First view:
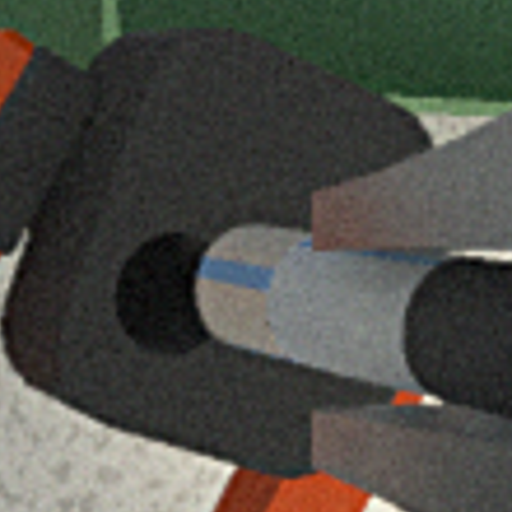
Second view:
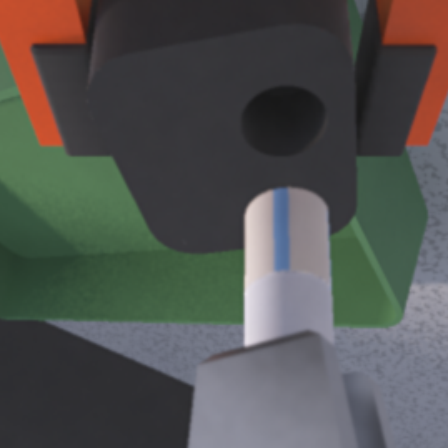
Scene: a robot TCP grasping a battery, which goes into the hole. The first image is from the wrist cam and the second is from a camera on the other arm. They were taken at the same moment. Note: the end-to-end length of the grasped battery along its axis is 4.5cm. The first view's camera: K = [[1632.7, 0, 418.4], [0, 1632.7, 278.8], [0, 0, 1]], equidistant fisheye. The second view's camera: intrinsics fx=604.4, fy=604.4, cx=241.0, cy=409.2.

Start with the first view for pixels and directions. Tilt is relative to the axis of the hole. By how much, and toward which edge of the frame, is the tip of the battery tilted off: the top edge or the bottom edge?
2° toward the bottom edge
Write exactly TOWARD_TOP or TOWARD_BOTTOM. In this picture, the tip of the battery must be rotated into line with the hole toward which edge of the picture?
TOWARD_TOP
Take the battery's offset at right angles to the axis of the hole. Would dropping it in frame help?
Yes
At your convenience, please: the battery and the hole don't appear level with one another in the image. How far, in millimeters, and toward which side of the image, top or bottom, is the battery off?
Toward the top, 2.6 mm
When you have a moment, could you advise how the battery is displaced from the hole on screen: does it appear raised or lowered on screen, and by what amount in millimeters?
Raised, 2.6 mm
